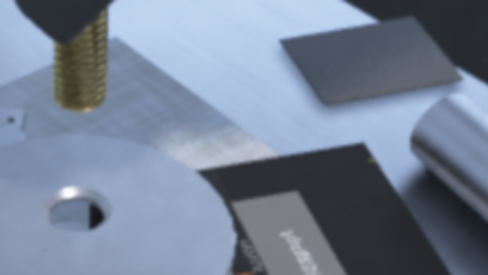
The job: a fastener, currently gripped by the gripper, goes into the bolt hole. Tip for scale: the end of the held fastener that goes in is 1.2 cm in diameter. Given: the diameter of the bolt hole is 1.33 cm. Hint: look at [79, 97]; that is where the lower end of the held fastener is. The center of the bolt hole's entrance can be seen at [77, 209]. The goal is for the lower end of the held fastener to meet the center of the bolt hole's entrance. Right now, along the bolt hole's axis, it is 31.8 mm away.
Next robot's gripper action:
It's lined up and straight, so slide it straight in.
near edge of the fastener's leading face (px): [79, 113]
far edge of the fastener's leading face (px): [80, 82]
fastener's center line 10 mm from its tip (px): [80, 58]
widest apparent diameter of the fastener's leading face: 52 px
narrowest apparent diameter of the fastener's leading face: 31 px
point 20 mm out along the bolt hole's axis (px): [78, 141]
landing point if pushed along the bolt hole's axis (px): [77, 208]
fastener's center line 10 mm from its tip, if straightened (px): [80, 58]
